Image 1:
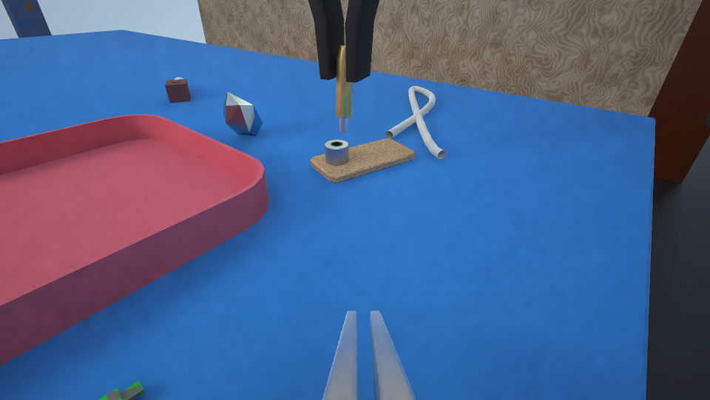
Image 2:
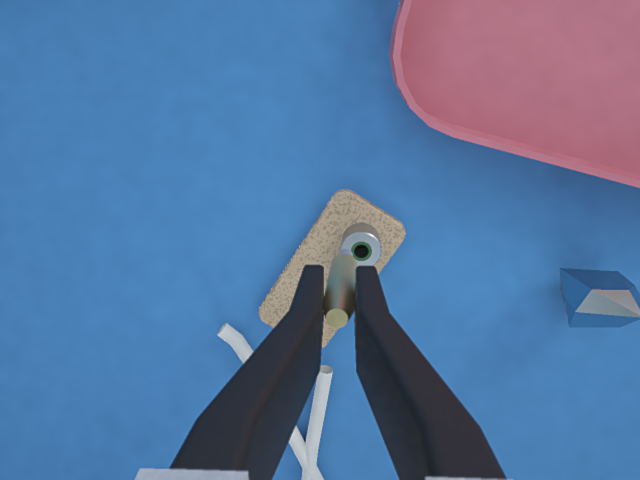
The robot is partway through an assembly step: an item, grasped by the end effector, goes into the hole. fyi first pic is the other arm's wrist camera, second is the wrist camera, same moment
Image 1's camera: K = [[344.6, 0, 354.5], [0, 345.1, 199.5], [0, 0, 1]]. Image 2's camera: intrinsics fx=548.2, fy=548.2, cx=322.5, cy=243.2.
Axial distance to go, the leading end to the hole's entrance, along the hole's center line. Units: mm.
10 mm
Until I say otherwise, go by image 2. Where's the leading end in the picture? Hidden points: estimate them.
(345, 255)
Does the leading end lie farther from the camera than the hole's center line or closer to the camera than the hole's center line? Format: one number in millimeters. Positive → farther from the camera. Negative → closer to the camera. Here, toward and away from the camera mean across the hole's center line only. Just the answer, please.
-3
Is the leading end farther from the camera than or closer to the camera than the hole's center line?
closer
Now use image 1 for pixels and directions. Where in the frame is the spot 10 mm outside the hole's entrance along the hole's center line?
(336, 129)
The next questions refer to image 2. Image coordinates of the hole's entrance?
(361, 251)
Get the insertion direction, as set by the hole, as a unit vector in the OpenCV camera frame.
[0.05, -0.35, 0.93]
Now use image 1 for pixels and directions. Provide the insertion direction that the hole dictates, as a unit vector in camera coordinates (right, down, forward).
[-0.01, 0.85, 0.53]
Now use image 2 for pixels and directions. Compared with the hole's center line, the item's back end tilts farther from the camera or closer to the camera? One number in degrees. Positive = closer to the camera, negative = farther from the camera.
0
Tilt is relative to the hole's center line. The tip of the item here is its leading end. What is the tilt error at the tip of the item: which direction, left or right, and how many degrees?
Right, 2°
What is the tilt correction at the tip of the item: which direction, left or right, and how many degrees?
Left, 2°
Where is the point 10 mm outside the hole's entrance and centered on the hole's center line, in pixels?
(361, 261)
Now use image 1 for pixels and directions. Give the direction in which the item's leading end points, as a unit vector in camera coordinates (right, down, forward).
[-0.04, 0.84, 0.55]
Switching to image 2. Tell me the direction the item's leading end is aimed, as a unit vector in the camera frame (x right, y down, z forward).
[0.09, -0.35, 0.93]
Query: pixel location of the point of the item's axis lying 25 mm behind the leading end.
(341, 282)
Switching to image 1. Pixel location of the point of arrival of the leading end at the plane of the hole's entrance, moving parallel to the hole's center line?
(343, 146)
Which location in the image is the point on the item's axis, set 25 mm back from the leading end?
(344, 92)
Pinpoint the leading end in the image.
(343, 132)
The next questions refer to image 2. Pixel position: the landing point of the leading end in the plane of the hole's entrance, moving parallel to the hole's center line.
(346, 245)
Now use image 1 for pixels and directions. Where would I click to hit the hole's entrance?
(336, 144)
